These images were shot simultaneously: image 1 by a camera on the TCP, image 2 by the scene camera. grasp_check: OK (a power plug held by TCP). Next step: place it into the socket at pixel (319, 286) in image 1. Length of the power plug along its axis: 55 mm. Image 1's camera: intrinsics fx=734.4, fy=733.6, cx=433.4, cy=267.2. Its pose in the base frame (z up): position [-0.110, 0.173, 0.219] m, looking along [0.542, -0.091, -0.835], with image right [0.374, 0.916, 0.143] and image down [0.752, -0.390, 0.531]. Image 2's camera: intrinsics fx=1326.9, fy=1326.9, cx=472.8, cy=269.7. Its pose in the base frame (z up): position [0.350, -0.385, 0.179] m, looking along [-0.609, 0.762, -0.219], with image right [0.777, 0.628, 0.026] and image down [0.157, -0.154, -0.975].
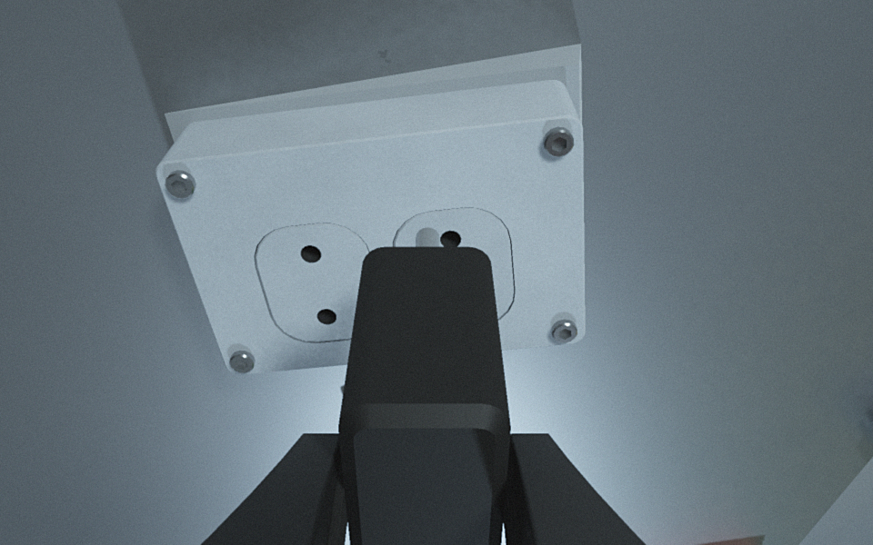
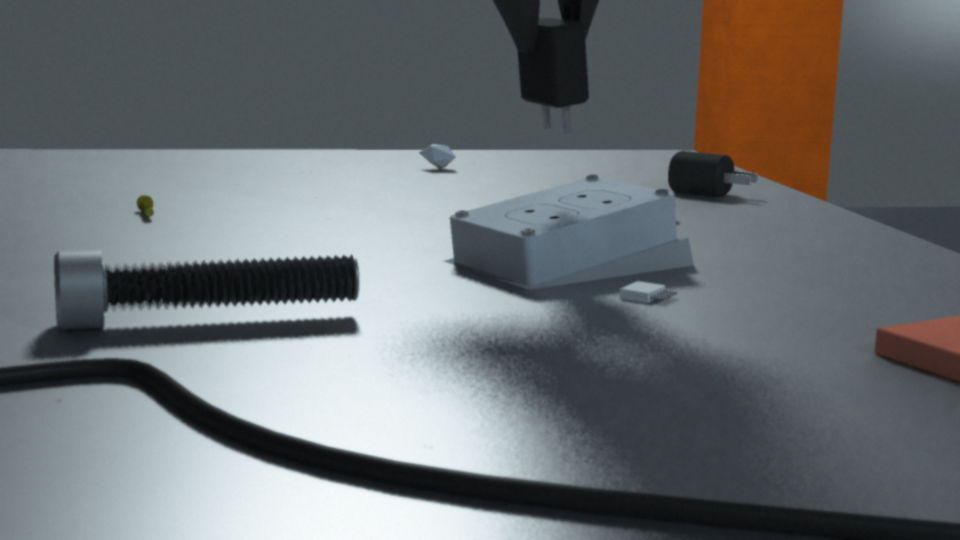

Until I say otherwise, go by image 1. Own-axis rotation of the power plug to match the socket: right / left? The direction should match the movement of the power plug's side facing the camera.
left

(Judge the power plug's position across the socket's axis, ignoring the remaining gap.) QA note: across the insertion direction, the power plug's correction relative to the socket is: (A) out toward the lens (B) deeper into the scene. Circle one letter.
B

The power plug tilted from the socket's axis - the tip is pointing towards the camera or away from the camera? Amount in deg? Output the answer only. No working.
0 degrees
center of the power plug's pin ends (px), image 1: (427, 278)
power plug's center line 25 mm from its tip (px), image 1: (426, 364)
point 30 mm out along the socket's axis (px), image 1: (300, 366)
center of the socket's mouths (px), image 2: (541, 214)
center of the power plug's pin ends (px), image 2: (557, 131)
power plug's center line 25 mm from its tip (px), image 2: (553, 82)
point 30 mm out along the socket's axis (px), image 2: (537, 153)
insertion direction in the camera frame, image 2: [0.09, 0.95, 0.30]
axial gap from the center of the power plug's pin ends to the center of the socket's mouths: 32.6 mm
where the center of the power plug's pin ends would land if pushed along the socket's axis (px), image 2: (561, 194)
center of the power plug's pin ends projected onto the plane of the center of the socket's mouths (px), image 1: (428, 198)
